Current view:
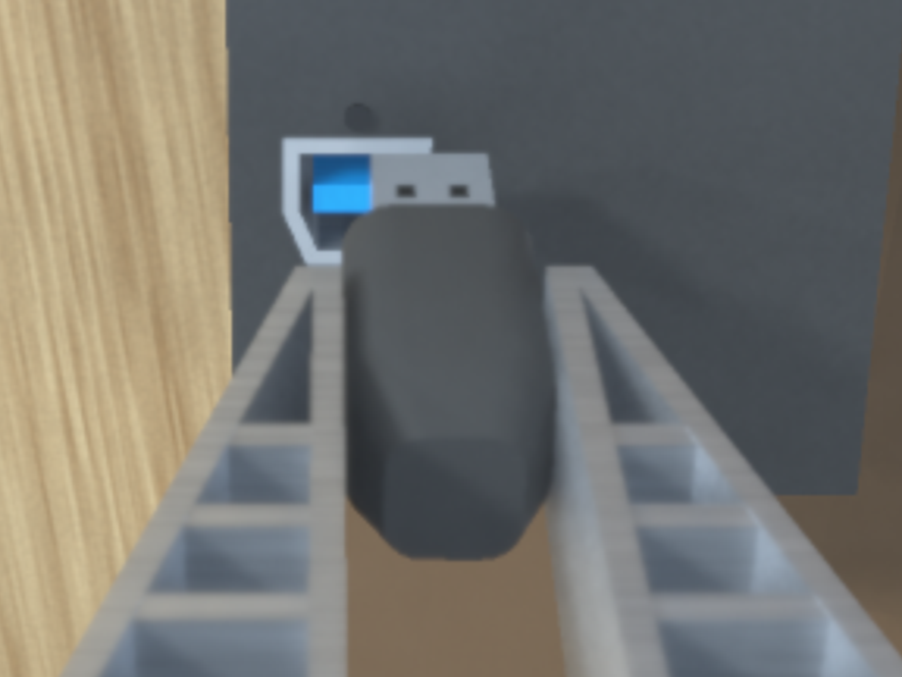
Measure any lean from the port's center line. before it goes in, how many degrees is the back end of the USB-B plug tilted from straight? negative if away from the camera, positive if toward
-5.4°
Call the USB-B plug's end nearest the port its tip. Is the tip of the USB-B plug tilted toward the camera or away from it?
toward
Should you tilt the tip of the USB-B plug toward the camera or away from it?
away
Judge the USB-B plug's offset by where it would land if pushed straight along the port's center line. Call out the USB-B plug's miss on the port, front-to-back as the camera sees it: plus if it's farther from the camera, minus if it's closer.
-2.4 mm
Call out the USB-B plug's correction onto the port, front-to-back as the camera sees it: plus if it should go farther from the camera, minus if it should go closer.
+2.4 mm
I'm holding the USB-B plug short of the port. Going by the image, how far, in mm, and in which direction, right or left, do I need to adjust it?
5.0 mm, left
